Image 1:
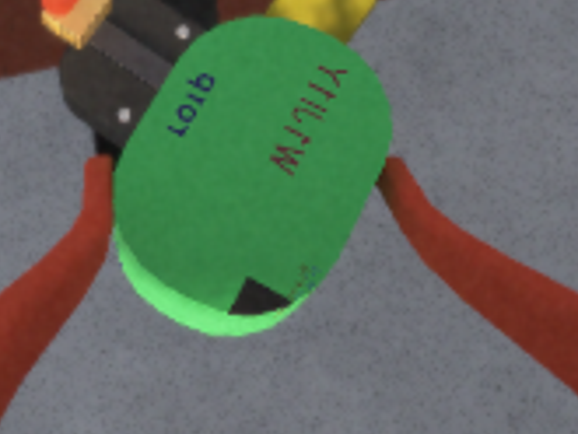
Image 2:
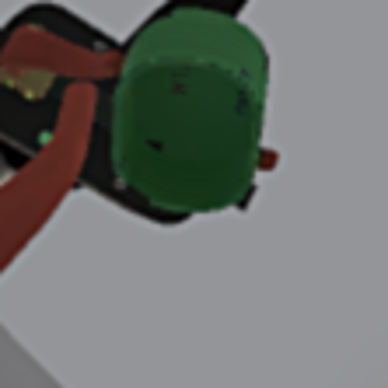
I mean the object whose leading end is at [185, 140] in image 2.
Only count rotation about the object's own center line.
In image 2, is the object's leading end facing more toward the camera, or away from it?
toward

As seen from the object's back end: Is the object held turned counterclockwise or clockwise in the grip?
clockwise
